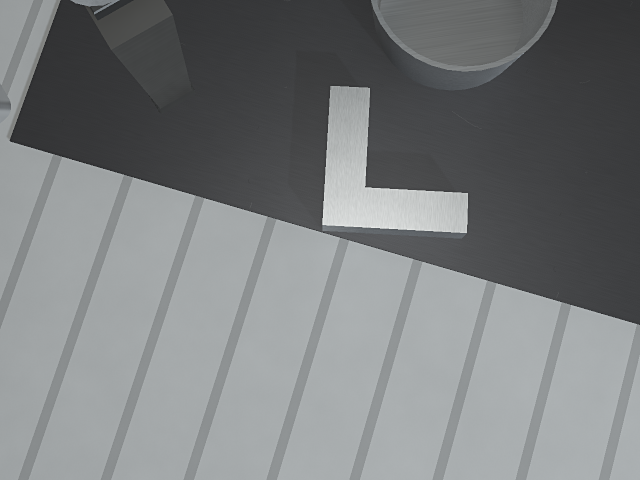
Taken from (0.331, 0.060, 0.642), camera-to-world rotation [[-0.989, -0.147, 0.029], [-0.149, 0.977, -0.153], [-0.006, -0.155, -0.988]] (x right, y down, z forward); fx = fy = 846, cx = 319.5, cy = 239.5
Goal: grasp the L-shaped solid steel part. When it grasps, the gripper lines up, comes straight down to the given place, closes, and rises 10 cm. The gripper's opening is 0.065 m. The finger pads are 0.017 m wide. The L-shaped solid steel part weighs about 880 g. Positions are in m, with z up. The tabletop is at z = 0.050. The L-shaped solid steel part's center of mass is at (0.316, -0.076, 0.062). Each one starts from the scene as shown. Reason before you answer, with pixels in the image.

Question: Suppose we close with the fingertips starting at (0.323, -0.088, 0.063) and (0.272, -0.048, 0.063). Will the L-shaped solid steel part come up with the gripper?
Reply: Open fingertips: (366, 163) and (430, 229)
Their height above the table: 0.013 m
Way in: a finger hits the L-shaped solid steel part at (450, 226).
Answer: No

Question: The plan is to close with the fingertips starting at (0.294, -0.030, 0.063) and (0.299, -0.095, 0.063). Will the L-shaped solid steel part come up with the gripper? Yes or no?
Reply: Open fingertips: (395, 250) and (401, 159)
Their height above the table: 0.013 m
Way in: clear.
The fingers overlap it by 0.011 m from their tips.
Width at the pads: 0.028 m
Once gripped, the pads press on it head-on.
Weight: about 880 g
Center of mass: (374, 182), 0.028 m horizontally from the middle of where it's gripped
The pads can hold that.
Answer: Yes
